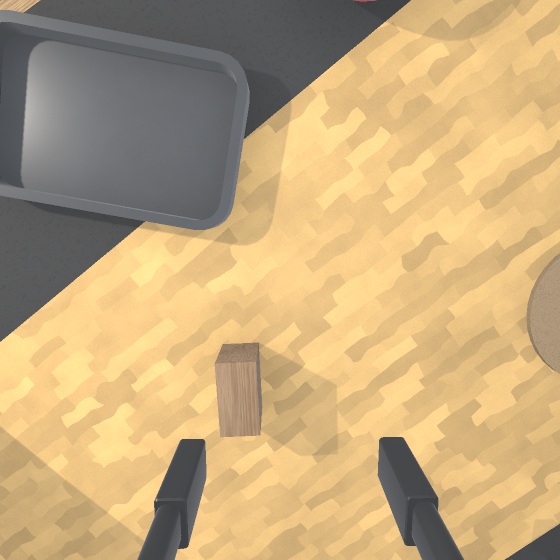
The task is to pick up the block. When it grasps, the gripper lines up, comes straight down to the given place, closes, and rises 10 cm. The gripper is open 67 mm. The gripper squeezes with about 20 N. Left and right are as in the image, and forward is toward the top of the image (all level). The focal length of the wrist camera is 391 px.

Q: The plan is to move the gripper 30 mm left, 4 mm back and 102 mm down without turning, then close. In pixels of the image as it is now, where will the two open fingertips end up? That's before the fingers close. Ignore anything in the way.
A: (187, 368) and (290, 367)

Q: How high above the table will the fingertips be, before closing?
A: 15 mm

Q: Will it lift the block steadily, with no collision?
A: Yes
